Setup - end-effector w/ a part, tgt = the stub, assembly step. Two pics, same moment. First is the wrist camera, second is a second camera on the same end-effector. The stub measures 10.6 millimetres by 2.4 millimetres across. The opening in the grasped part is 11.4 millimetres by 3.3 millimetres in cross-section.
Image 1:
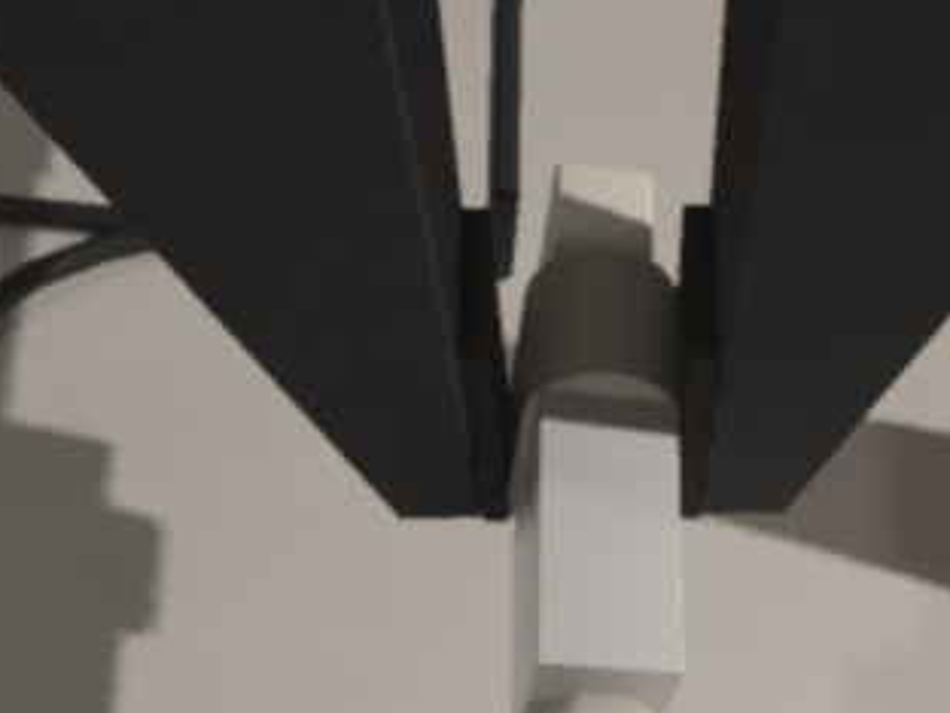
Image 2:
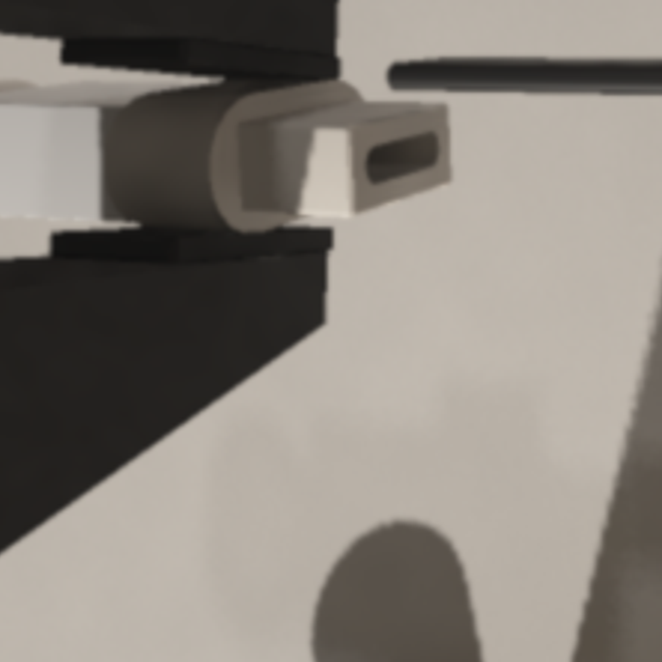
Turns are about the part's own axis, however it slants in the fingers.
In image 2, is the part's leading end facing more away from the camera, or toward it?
Toward

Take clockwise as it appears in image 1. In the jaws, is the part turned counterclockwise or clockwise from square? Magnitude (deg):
9° clockwise
